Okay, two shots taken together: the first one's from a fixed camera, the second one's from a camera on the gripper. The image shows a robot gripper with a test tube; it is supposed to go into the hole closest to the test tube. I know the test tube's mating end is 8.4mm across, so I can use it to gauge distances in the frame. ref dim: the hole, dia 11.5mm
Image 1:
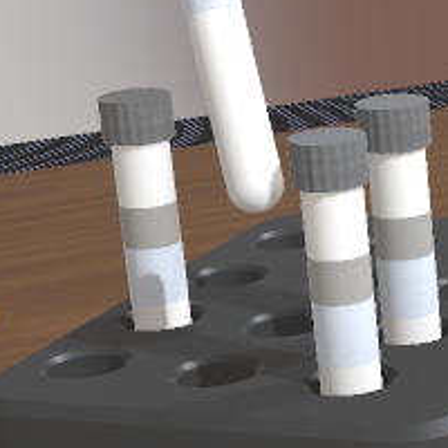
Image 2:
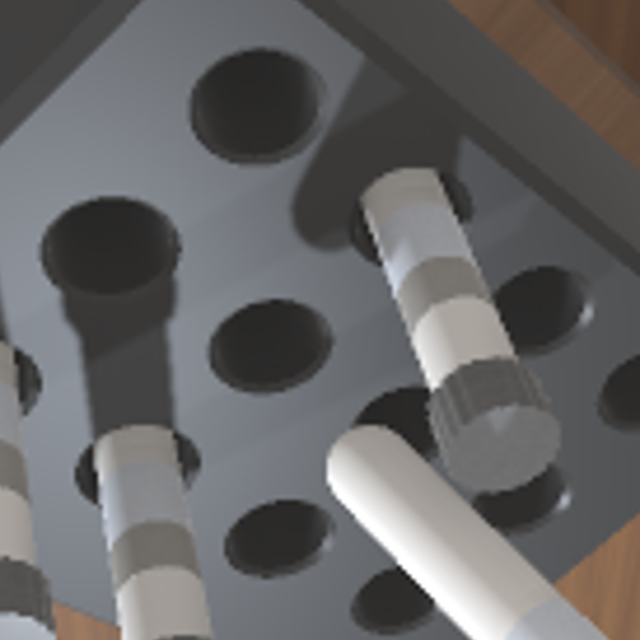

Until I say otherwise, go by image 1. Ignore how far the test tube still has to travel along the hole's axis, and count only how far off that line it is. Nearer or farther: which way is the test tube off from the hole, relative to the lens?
Farther
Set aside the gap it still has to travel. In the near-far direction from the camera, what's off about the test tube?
It's too far from the camera.
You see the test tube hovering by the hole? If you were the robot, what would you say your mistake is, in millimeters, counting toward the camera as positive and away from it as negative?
-4.3 mm
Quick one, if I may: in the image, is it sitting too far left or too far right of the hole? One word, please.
left
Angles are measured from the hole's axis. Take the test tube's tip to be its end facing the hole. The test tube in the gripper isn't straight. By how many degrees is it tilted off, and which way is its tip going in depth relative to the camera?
20°, tip toward the camera
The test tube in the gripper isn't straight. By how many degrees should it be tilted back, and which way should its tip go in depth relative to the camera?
20°, tip away from the camera
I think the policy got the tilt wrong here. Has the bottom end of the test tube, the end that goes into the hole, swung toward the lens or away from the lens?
toward
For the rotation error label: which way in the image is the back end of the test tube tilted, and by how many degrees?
Left, 7°
